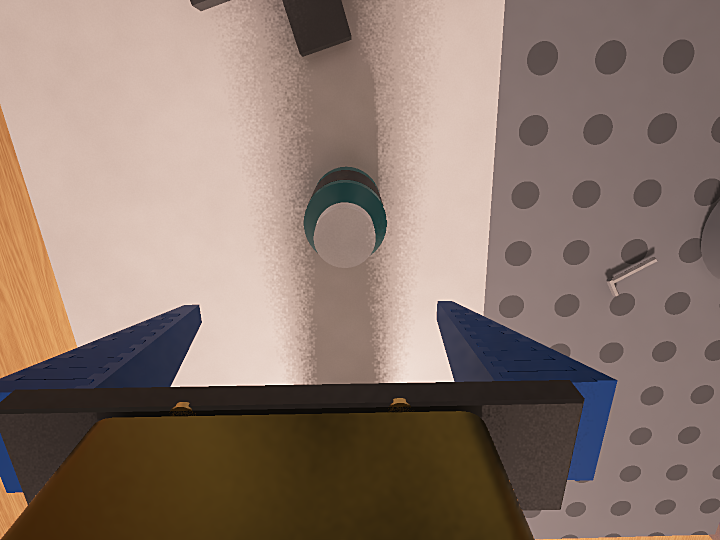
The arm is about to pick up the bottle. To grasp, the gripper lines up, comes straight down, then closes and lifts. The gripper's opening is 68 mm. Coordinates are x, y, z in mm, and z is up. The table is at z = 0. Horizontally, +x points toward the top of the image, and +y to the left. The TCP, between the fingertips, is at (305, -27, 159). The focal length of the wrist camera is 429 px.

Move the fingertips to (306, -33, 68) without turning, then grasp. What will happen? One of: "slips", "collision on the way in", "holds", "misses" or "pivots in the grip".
holds

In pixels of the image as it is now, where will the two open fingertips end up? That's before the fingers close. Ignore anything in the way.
(274, 227) and (414, 226)
